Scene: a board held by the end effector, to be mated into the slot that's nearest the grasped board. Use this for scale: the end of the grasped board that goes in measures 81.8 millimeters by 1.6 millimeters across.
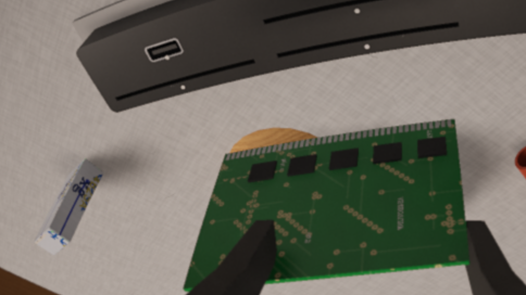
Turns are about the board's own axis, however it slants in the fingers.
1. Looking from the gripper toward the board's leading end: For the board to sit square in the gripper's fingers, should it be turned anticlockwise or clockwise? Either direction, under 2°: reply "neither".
Clockwise

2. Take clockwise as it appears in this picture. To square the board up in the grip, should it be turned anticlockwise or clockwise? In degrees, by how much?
Clockwise, 10°

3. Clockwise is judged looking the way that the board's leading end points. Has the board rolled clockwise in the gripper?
No
